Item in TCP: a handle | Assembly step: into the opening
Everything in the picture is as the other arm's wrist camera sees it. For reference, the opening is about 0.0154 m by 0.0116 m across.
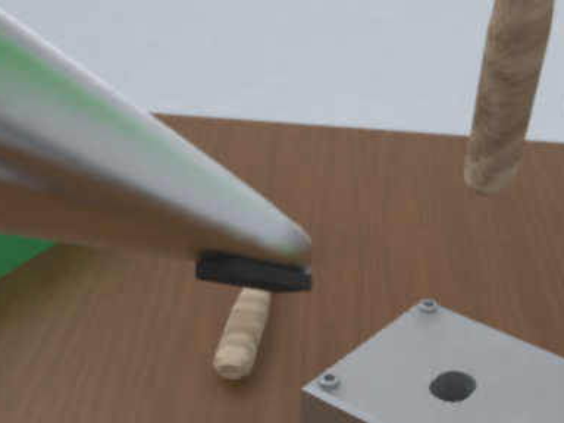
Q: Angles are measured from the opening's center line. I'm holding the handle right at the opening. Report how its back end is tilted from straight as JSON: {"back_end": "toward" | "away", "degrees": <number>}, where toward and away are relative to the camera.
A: {"back_end": "toward", "degrees": 20}
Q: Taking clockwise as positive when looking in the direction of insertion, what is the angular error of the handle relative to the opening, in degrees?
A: 12°
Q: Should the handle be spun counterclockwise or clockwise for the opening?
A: Counterclockwise
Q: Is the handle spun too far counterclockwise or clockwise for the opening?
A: Clockwise
